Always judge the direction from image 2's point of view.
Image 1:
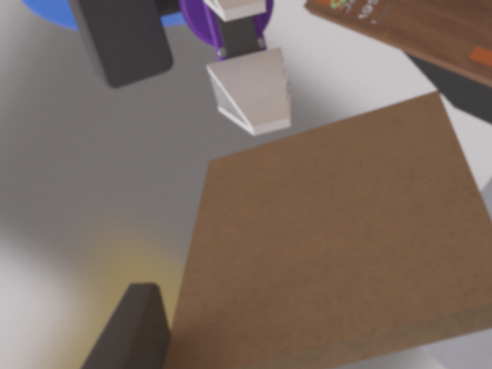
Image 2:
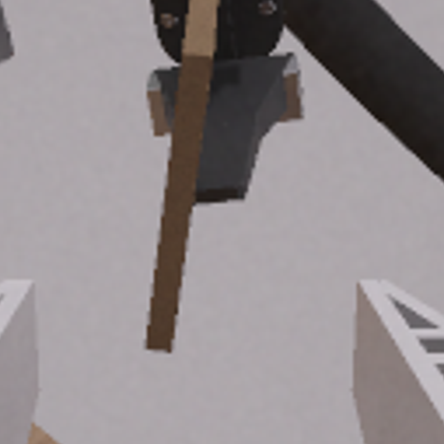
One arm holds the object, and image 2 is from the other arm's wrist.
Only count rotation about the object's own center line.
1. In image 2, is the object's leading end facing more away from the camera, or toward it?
Toward

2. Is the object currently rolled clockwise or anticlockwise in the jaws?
Clockwise
